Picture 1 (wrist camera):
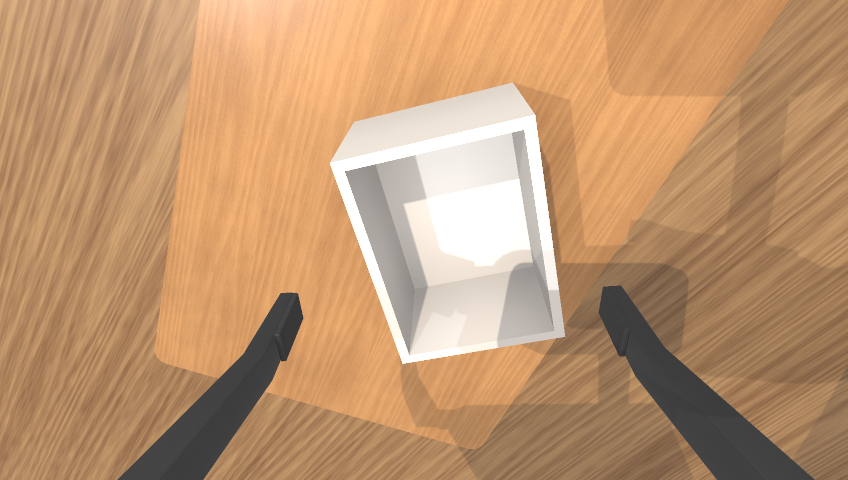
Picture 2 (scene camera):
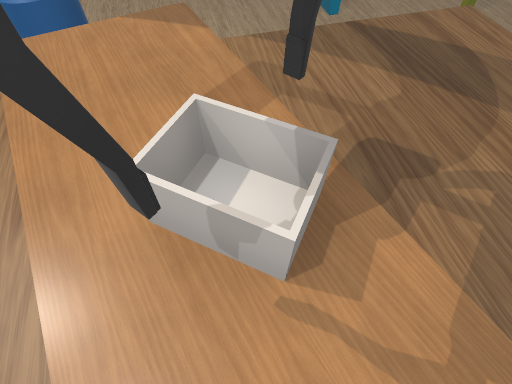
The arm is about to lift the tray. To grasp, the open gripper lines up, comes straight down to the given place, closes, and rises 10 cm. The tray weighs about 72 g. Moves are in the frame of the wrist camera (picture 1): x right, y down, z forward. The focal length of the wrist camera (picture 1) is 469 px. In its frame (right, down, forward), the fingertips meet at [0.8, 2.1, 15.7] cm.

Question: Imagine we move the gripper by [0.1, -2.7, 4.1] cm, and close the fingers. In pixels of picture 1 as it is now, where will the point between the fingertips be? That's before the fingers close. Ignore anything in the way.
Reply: [446, 225]

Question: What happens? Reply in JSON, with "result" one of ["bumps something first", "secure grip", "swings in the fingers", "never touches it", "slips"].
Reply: {"result": "secure grip"}
